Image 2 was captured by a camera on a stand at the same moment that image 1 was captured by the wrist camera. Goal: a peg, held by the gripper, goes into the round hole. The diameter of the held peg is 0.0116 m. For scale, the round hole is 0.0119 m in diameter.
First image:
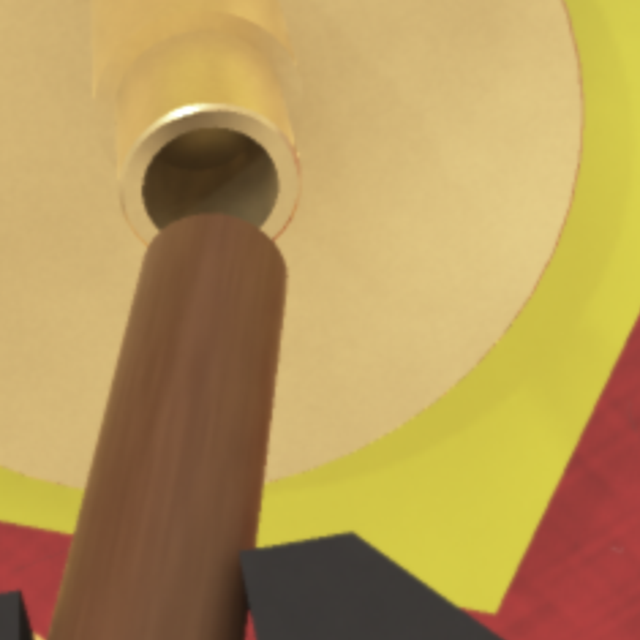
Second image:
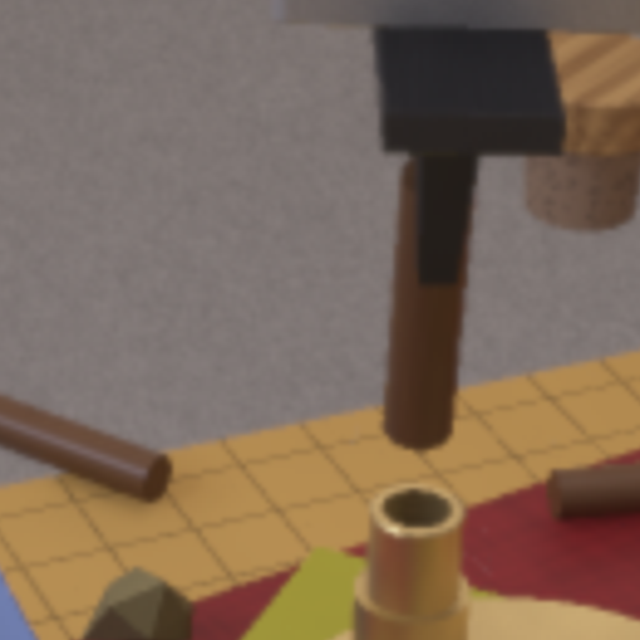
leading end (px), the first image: (213,277)
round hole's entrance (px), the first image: (210,189)
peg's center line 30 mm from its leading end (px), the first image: (168,519)
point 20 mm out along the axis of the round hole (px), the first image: (227,307)
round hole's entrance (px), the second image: (417,508)
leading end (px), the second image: (417,427)
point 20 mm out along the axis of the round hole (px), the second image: (423,406)
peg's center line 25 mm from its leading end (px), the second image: (427,308)
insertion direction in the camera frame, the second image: [-0.06, 0.76, 0.64]
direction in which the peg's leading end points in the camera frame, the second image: [-0.08, 0.64, 0.76]
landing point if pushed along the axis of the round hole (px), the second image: (412,510)
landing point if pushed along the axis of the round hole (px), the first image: (200,182)

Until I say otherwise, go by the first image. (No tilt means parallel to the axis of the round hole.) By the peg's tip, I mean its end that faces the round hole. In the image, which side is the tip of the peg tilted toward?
Right

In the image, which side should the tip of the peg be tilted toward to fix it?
Left

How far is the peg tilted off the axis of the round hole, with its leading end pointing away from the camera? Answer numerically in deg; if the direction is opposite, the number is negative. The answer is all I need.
-1
